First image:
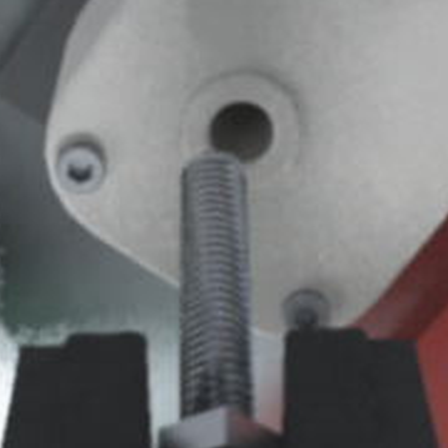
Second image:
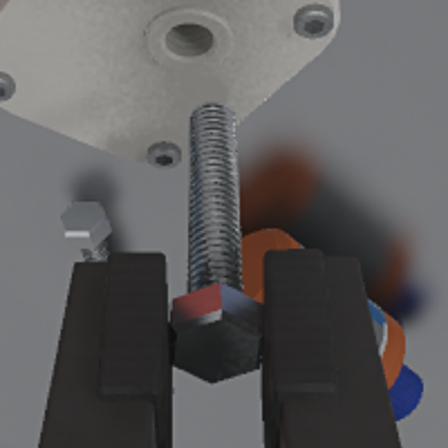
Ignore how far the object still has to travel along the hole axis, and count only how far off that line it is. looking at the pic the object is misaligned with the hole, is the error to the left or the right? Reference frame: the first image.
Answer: to the left

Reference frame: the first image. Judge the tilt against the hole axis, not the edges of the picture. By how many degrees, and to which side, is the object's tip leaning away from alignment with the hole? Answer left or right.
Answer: 2 degrees, right

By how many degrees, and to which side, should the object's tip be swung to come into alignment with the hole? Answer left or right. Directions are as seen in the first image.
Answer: 2 degrees, left

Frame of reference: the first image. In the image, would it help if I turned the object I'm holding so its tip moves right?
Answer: No

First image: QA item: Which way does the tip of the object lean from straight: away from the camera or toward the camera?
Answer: The tip leans 17° toward the camera.
